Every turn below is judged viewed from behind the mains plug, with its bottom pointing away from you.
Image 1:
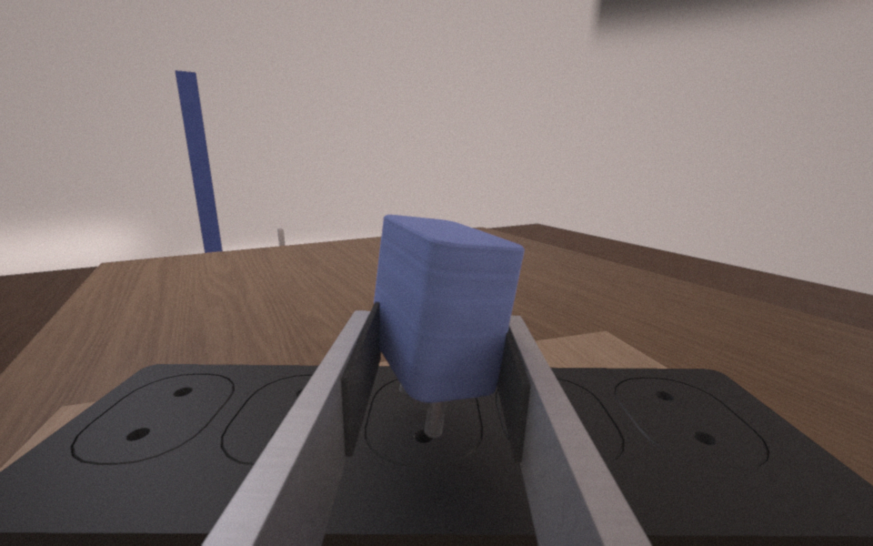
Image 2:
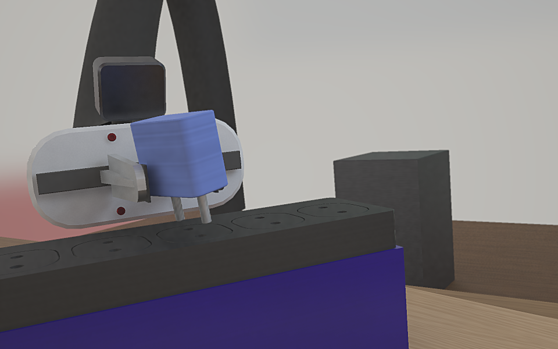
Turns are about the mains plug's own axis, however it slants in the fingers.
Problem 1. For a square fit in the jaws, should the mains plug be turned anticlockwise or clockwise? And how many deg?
25° clockwise
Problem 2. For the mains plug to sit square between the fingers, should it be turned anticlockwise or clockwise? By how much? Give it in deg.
25° clockwise
